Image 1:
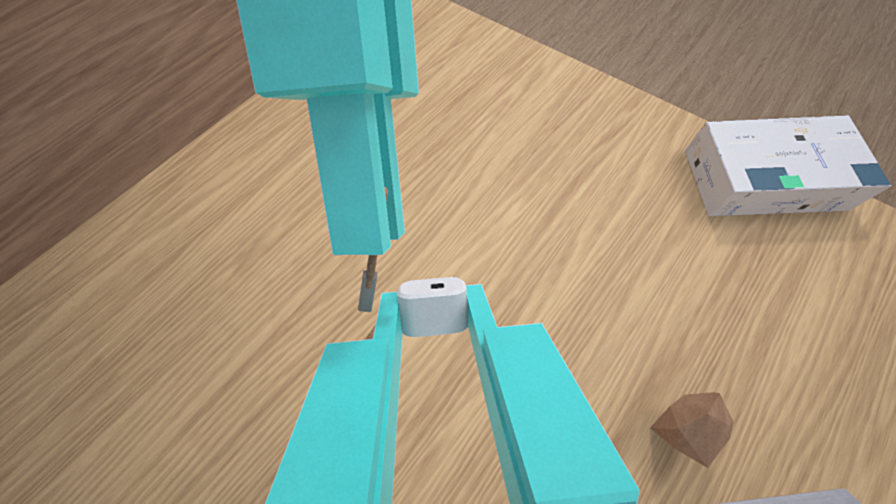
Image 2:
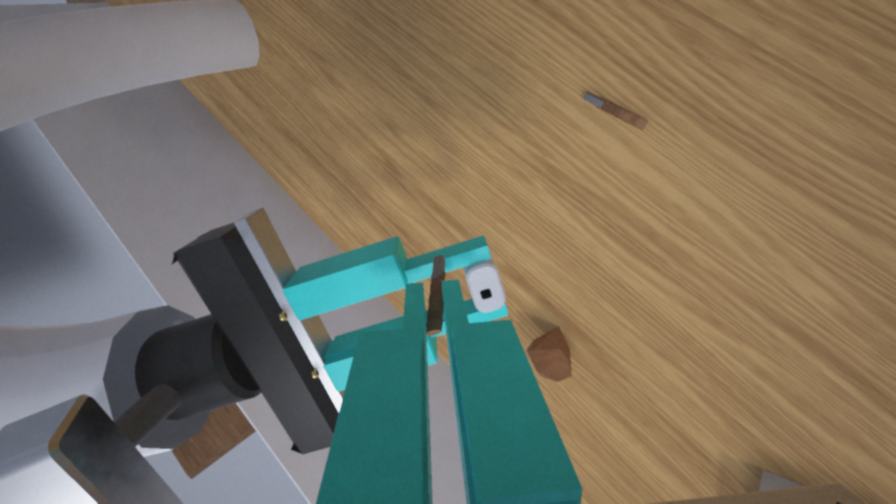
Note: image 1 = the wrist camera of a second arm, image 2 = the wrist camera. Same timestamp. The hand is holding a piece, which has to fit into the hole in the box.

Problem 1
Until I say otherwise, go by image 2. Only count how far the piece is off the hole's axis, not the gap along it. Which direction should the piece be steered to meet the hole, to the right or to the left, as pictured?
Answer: It should be steered to the right.
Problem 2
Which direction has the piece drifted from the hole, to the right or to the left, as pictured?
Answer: It has drifted to the left.
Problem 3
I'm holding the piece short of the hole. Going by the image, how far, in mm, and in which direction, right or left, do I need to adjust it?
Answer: 16.1 mm, right
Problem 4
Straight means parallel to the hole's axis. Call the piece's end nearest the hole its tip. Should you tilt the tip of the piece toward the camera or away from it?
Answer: away
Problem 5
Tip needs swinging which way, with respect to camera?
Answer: Away from the camera.
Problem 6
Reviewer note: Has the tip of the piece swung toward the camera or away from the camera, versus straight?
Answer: The tip has swung 17° toward the camera.
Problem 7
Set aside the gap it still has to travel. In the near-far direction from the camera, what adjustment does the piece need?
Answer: Move it farther from the camera.
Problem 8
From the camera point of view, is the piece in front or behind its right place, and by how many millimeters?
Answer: In front, 22.7 mm
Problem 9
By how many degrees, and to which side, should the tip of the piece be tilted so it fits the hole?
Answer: 10° to the left
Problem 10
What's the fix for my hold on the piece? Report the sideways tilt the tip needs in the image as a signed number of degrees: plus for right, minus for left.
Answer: -10°
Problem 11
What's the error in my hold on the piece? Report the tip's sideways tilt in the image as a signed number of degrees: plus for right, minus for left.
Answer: 10°
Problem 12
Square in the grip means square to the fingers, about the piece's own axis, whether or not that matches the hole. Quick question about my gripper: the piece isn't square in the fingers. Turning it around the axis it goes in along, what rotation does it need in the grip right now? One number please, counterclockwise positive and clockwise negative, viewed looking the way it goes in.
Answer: -20°
